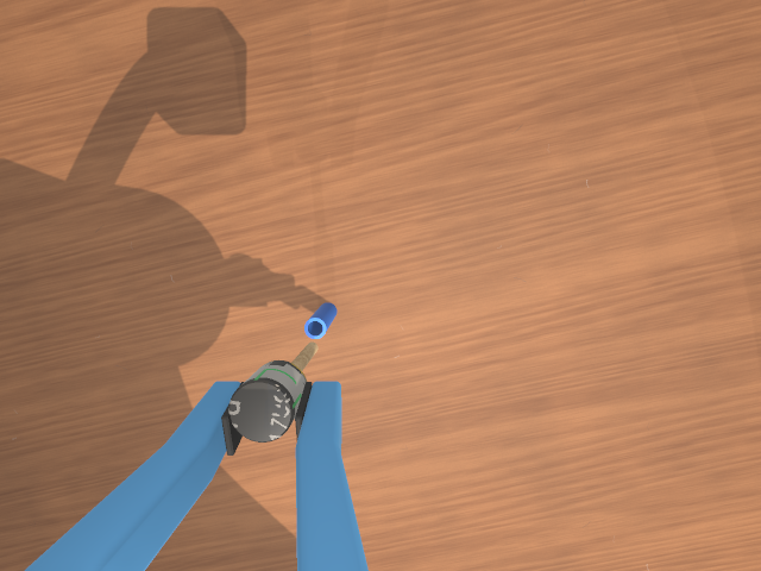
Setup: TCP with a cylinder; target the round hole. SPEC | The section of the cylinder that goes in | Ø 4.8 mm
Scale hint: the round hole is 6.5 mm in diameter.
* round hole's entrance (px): (315, 328)
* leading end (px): (312, 347)
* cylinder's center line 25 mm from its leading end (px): (296, 366)
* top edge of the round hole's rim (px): (315, 321)
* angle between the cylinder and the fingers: 14 degrees
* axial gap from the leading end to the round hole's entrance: 6.8 mm
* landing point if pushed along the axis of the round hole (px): (315, 343)
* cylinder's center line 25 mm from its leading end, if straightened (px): (299, 368)
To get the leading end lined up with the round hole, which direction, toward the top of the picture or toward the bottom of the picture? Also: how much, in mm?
up, 6.3 mm
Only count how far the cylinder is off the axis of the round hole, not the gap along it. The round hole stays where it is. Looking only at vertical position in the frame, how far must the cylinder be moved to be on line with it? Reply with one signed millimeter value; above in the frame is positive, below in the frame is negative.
+6.3 mm
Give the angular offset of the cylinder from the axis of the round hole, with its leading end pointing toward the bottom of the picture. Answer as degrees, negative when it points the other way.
1
